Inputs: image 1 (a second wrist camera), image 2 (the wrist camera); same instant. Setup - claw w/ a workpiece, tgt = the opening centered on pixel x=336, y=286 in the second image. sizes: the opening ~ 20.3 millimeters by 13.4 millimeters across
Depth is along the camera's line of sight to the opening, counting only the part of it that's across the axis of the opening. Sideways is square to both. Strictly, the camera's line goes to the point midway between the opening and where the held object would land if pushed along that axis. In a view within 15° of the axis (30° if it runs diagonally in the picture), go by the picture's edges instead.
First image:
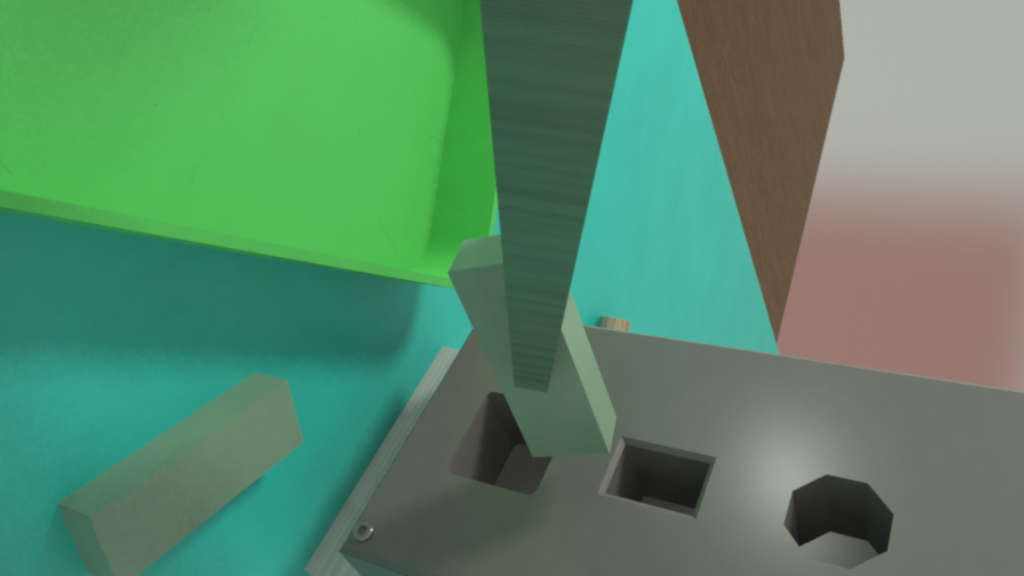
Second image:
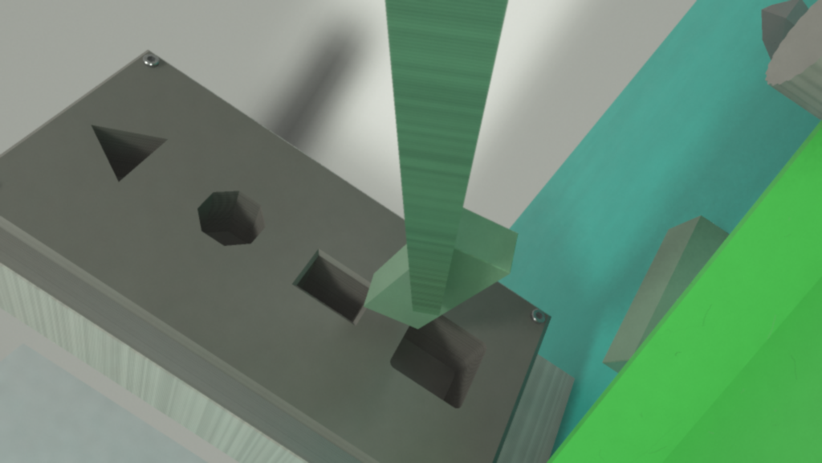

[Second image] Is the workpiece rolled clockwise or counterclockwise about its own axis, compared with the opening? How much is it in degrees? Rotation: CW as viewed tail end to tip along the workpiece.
15° counterclockwise

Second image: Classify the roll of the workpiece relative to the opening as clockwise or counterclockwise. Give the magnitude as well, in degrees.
15° counterclockwise

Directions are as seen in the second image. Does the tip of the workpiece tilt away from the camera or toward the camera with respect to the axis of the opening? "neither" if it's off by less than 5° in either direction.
Away

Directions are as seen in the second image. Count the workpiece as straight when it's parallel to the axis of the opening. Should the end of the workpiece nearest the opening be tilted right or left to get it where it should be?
right

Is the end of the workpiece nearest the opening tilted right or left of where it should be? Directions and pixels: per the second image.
left

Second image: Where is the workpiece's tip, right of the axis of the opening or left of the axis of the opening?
Right

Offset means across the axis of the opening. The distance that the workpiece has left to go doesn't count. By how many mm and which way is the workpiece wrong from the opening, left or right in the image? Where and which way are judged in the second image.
17.1 mm right

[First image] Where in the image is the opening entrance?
(656, 475)

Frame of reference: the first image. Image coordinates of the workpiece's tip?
(575, 437)

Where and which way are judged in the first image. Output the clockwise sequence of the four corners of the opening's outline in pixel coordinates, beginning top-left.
(624, 441), (709, 460), (691, 513), (604, 490)

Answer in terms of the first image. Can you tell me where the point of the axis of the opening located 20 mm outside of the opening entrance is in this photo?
(639, 423)

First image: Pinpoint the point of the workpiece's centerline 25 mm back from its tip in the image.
(541, 355)

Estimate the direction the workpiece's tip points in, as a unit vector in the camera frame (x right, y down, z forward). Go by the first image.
[0.33, 0.78, 0.53]

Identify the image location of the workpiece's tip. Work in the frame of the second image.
(395, 301)

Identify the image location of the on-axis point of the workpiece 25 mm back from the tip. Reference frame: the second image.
(431, 275)

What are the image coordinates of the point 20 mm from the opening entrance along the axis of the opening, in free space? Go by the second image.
(356, 254)

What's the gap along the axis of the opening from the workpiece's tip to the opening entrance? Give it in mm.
9.7 mm

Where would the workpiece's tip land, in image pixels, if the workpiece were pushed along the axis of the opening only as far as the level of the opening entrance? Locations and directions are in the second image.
(384, 315)

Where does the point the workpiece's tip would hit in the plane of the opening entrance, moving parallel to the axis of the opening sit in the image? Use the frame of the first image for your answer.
(585, 461)

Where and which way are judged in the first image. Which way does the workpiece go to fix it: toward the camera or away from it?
Toward the camera, 10.0 mm.
